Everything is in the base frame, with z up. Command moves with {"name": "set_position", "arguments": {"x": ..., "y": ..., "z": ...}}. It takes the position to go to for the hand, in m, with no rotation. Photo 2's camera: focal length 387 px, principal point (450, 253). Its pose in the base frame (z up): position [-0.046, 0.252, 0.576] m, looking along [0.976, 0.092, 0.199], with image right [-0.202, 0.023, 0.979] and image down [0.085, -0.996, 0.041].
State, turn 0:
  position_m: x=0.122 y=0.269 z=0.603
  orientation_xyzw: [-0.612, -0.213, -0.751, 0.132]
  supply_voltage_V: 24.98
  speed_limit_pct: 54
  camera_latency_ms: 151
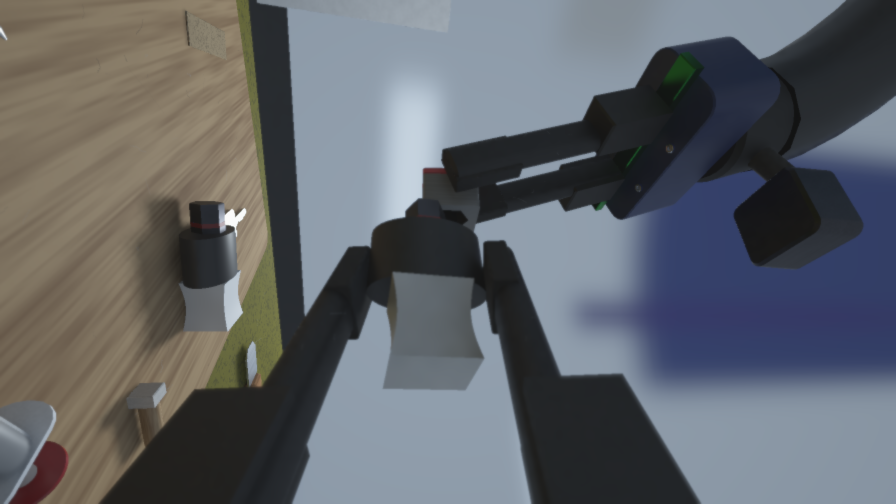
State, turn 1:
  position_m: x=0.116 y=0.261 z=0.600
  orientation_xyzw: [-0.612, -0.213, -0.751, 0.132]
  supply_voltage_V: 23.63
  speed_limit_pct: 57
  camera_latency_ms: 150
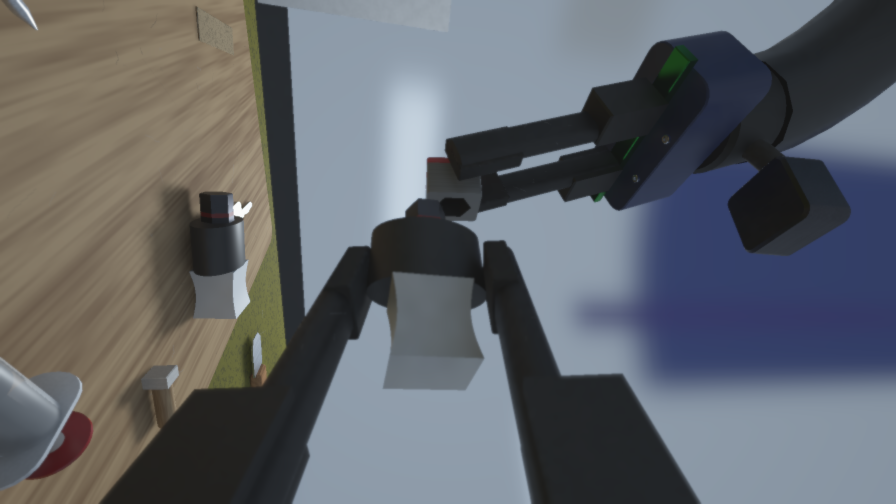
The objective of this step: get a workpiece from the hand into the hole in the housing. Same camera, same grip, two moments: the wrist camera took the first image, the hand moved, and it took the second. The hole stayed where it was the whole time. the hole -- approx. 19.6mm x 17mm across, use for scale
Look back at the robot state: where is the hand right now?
x=0.116 y=0.261 z=0.600
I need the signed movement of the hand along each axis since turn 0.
x=-0.006 y=-0.008 z=-0.003
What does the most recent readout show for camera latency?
150 ms
